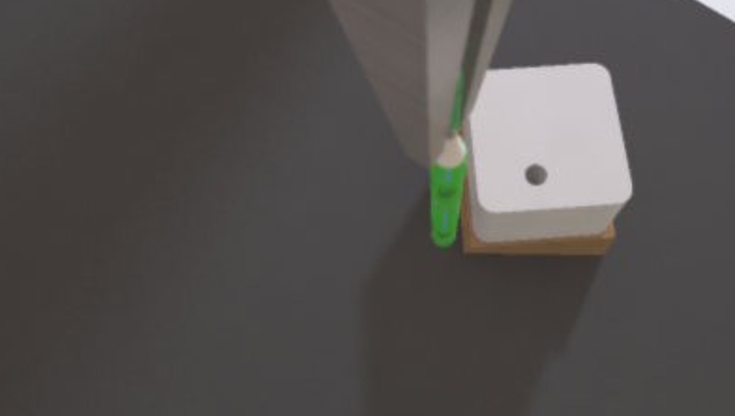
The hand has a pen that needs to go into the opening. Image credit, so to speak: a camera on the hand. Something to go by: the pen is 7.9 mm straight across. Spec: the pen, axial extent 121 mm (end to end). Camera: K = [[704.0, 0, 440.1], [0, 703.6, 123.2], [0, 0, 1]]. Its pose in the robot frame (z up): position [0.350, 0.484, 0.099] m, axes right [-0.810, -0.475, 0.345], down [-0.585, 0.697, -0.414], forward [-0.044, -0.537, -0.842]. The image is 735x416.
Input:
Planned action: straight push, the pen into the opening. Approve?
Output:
Not yet. Swing the pen's tail end 6 deg away from the camera, pivoting on its leading end. Move the pen 27.5 mm right and 30.8 mm away from the camera. Then push it straight in.
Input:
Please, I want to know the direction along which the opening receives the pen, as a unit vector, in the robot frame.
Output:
[-0.28, -0.20, -0.94]
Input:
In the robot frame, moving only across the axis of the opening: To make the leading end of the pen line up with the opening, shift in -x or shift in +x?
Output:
-x
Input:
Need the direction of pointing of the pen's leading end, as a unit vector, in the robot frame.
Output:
[-0.22, -0.29, -0.93]
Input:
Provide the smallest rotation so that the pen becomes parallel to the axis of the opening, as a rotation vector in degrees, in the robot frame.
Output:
[5, 3, -2]
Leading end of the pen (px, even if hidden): (443, 235)
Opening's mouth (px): (535, 174)
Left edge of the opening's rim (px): (524, 172)
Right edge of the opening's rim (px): (547, 177)
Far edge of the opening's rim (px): (537, 164)
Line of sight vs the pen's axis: 9 deg
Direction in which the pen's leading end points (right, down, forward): [-0.01, 0.32, 0.95]
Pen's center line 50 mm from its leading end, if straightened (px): (444, 187)
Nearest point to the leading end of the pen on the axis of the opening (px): (537, 171)
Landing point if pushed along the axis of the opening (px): (443, 238)
